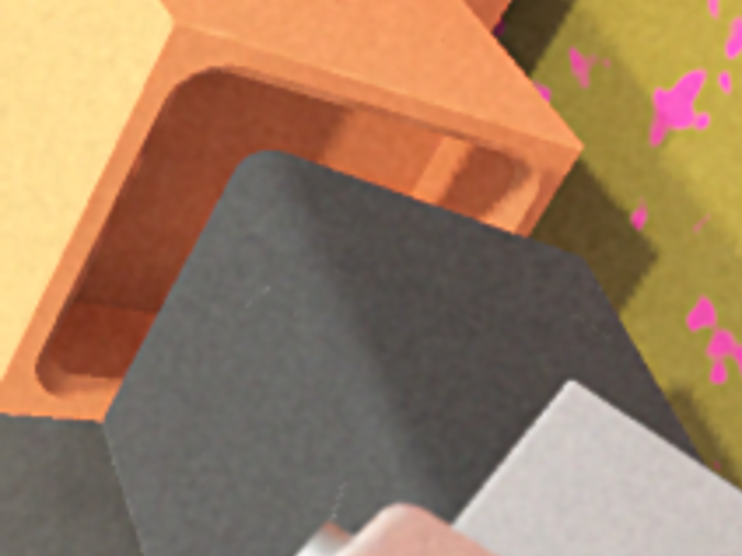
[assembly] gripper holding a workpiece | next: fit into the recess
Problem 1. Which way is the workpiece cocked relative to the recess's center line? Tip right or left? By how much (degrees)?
right, 7°
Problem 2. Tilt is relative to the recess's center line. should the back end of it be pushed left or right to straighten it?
right
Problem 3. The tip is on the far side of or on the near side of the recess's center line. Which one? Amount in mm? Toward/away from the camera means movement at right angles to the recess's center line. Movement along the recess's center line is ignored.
0.0 mm
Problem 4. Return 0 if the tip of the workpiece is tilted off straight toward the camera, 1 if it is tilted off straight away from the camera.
1
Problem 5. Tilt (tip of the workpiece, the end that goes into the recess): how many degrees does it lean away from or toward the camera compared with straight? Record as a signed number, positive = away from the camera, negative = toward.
8°
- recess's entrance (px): (305, 271)
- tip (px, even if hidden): (358, 343)
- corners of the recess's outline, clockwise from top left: (201, 74), (535, 170), (383, 417), (46, 384)
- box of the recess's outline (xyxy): [46, 74, 535, 417]
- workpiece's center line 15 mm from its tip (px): (401, 437)
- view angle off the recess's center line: 46°
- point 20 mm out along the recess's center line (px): (396, 396)
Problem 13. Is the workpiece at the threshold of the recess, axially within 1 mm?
no
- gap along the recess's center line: 11.7 mm
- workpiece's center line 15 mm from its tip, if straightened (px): (428, 440)
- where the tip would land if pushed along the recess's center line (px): (306, 270)
